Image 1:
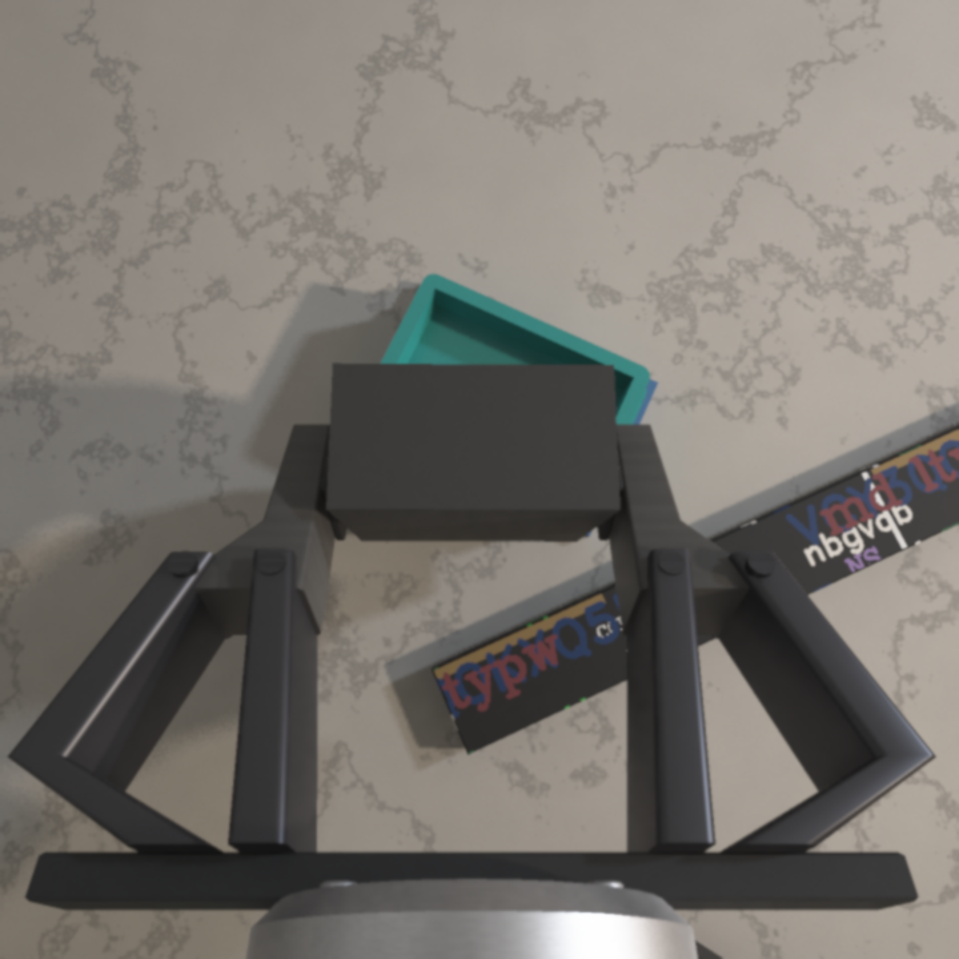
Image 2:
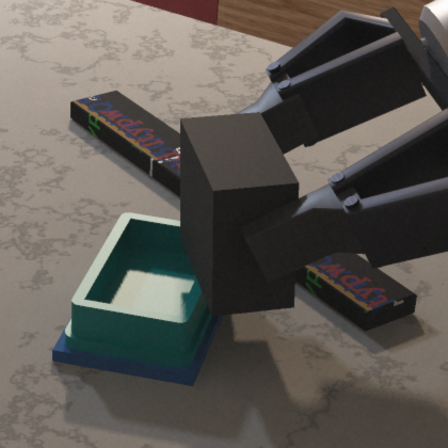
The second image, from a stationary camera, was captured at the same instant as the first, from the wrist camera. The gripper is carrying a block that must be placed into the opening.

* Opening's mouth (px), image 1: (507, 385)
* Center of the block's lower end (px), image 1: (469, 486)
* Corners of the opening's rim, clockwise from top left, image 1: (434, 288), (634, 377), (584, 487), (381, 393)
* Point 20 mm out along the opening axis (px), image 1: (512, 358)
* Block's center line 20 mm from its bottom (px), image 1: (471, 467)
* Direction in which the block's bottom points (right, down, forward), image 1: [-0.02, 0.20, 0.98]
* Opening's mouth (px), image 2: (153, 264)
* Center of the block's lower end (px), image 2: (235, 271)
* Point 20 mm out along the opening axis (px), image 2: (155, 213)
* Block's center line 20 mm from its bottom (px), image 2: (236, 219)
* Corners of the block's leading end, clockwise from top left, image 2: (180, 237), (256, 230), (294, 307), (212, 316)
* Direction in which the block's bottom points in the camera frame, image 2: [-0.03, 0.86, 0.51]
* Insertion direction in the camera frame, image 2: [-0.08, 0.85, 0.52]
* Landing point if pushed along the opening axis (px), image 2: (235, 274)
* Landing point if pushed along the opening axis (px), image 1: (469, 487)

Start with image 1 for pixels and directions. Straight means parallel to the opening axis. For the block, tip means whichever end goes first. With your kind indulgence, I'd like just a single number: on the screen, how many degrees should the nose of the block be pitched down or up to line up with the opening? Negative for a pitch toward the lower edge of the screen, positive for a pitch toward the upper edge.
+3°

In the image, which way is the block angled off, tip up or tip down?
Tip down

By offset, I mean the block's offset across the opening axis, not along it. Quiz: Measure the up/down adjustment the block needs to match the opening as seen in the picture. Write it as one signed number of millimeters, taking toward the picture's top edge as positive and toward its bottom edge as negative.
+26.2 mm

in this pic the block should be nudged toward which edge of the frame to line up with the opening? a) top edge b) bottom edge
a

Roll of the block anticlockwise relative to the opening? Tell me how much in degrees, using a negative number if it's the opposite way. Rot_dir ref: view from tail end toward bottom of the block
25

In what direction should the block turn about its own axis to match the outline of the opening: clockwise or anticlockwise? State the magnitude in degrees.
25° clockwise

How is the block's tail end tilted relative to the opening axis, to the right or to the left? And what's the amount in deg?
1° right
